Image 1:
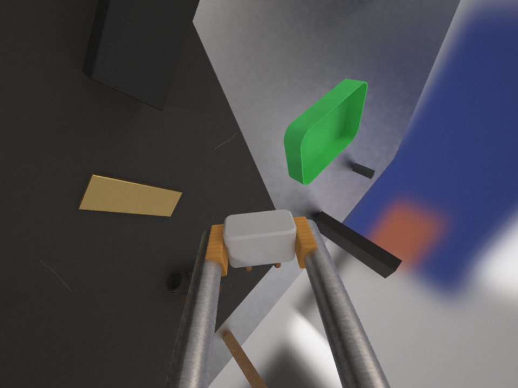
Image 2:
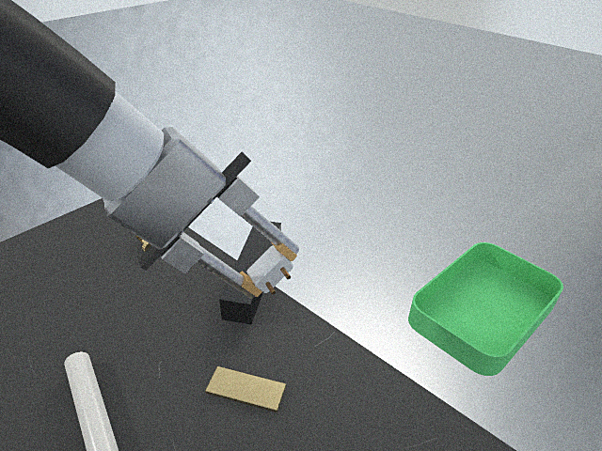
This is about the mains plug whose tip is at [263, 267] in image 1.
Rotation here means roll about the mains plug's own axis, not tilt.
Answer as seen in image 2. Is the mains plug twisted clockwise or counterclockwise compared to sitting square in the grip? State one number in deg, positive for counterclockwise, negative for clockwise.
-1
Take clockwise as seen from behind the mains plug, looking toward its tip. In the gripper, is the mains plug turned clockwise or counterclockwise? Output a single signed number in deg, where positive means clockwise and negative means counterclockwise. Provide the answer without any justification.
-1
